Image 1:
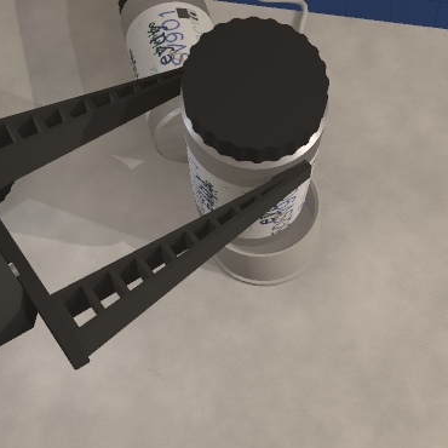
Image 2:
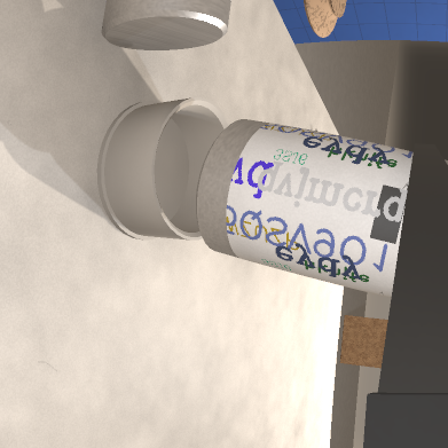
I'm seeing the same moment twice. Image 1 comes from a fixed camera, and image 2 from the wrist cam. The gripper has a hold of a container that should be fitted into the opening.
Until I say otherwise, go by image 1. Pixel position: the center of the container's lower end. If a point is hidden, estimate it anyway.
[249, 195]
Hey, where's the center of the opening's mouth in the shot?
[261, 203]
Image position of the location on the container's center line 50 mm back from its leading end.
[251, 154]
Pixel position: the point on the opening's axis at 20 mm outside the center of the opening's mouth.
[259, 184]
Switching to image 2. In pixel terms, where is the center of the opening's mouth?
[200, 168]
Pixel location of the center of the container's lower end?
[230, 185]
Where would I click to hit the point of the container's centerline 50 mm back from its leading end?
[339, 209]
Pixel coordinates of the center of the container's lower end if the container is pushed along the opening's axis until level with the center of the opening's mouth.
[191, 184]
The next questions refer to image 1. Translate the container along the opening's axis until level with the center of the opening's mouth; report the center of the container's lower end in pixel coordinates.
[252, 216]
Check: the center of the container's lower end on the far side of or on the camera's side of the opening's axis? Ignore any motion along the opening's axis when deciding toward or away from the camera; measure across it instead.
Camera's side
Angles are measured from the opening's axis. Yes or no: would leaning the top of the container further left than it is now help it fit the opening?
yes
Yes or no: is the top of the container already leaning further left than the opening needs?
no
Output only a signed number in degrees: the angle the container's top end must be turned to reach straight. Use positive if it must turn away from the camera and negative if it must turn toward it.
10
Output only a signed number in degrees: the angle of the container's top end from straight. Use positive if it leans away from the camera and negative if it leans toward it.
-10
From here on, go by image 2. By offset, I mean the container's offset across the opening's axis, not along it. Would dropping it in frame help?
No
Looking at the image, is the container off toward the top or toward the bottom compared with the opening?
It's off toward the bottom of the image.
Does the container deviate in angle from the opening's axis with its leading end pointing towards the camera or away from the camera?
Towards
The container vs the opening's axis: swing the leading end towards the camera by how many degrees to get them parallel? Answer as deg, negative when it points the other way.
-4
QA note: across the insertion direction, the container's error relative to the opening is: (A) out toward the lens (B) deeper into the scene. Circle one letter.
A
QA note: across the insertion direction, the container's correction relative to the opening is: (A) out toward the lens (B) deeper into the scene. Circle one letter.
B
